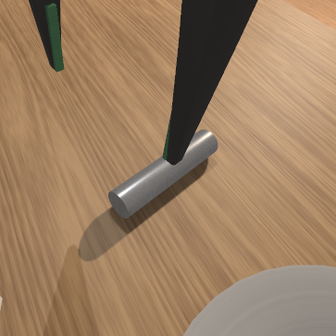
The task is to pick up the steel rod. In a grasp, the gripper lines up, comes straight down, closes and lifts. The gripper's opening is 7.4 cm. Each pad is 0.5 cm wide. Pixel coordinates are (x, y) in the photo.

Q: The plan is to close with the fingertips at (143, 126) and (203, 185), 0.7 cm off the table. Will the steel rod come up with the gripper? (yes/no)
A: yes
